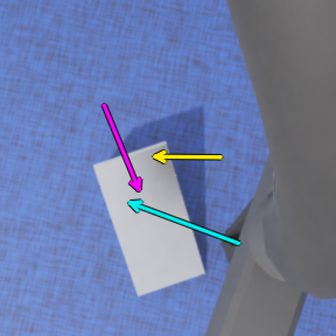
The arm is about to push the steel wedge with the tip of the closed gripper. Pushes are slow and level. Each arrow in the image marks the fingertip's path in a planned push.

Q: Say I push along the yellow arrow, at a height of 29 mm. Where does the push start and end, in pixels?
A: From (220, 157) to (155, 156)

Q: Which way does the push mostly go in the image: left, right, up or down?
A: left

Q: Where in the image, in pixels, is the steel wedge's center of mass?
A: (144, 203)

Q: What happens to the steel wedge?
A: It slides, and turns counterclockwise by about 20° (seen from above).
